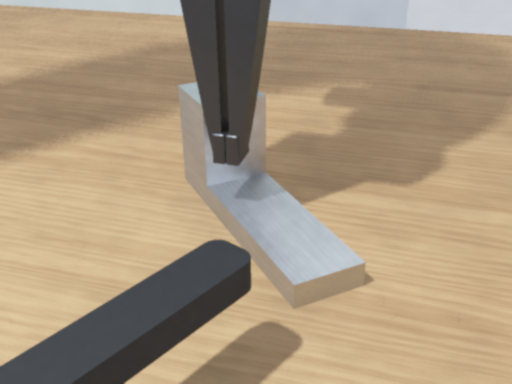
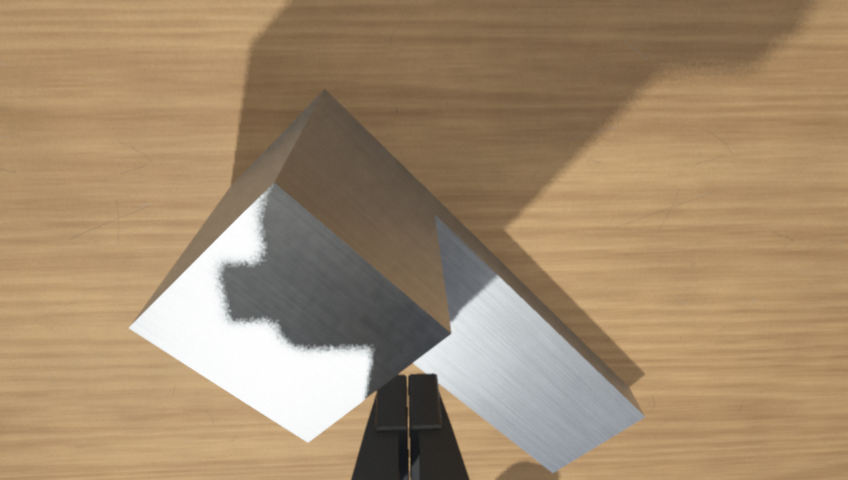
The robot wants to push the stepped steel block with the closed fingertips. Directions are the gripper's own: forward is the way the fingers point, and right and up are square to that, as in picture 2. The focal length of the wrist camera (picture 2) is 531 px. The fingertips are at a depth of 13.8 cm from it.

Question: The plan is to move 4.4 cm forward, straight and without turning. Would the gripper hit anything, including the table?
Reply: Yes

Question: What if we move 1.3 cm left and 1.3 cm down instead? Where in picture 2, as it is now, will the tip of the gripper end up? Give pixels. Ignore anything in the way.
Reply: (361, 440)

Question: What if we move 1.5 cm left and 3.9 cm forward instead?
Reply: (358, 313)
